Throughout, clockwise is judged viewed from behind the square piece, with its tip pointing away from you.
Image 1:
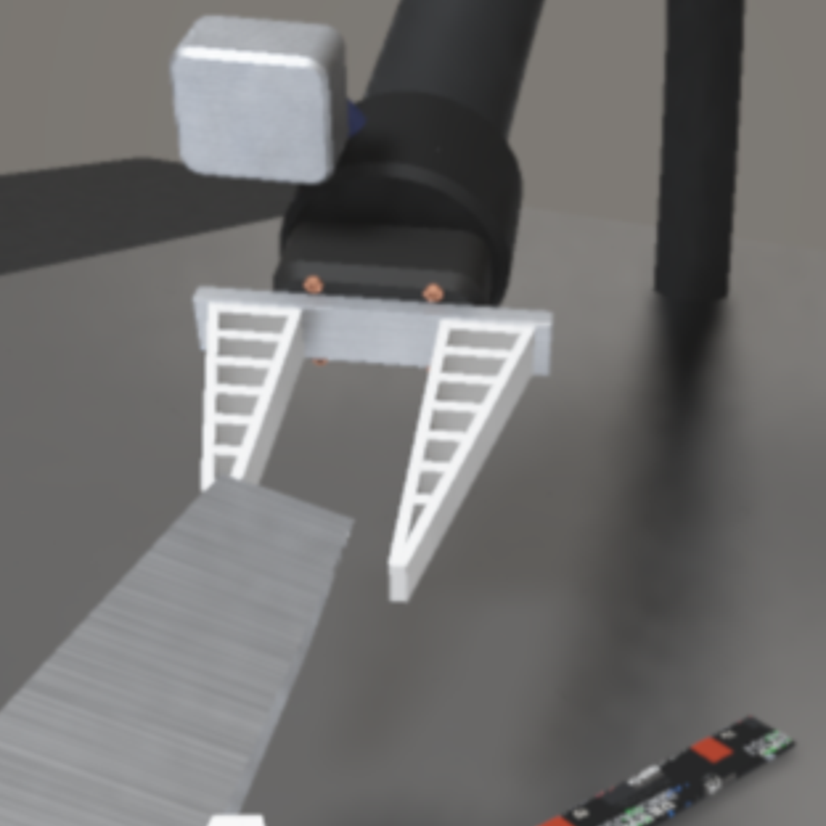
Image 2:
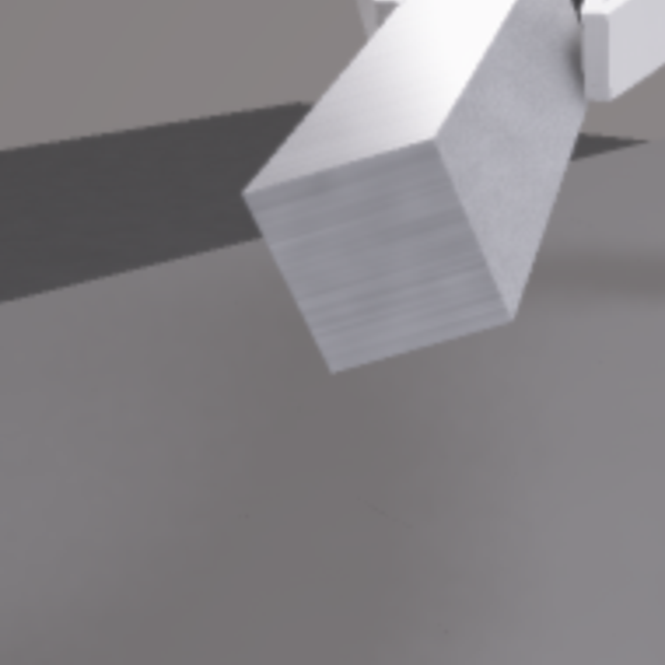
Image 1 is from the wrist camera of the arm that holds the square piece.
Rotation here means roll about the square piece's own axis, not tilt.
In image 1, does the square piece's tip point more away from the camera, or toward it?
away
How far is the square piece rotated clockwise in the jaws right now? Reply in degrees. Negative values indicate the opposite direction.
19
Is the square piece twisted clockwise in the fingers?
yes
